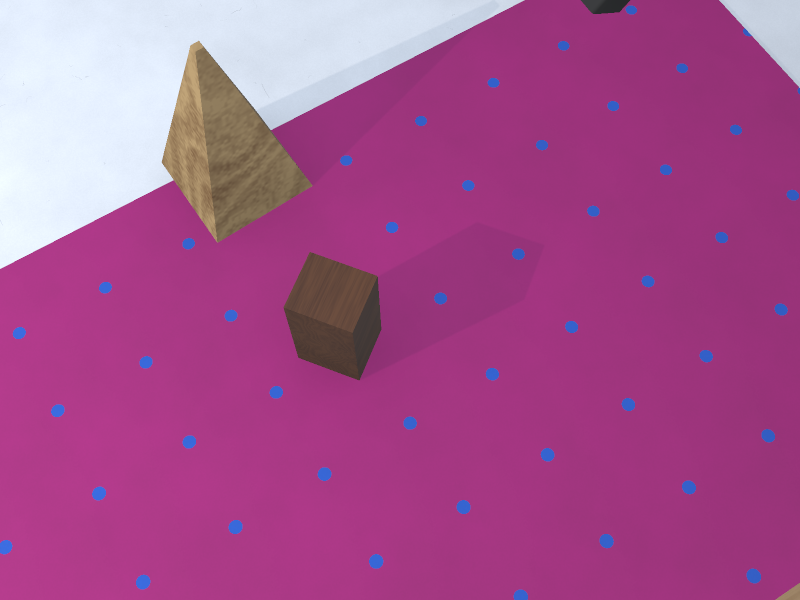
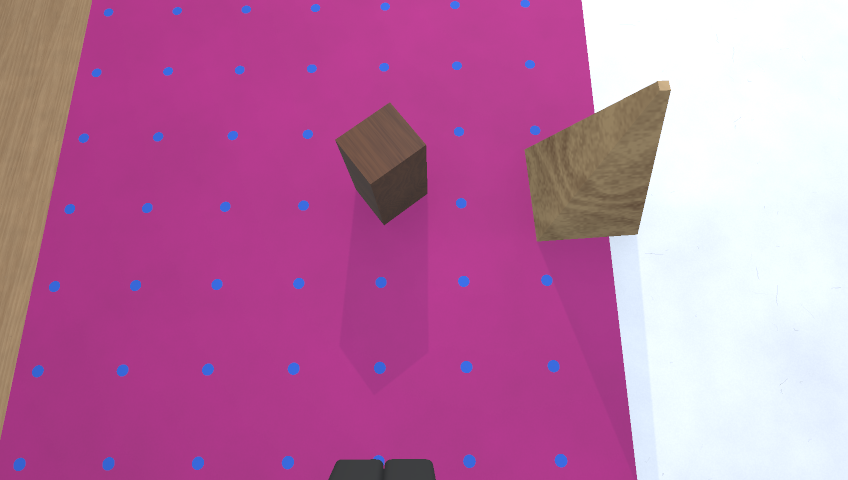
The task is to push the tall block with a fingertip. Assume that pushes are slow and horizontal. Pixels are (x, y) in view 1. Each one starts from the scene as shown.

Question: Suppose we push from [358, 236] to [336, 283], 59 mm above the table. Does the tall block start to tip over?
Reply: Yes

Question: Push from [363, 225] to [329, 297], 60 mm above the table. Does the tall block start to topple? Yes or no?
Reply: Yes

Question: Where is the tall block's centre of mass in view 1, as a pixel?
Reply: [335, 319]

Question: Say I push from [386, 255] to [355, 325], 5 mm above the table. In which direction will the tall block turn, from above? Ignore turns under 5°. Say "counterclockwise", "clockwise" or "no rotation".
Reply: clockwise

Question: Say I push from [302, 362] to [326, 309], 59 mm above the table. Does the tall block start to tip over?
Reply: Yes

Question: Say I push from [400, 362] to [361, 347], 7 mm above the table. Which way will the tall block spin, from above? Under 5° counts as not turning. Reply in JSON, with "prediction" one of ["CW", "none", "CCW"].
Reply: {"prediction": "none"}

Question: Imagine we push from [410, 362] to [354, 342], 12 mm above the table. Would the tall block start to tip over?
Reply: No.
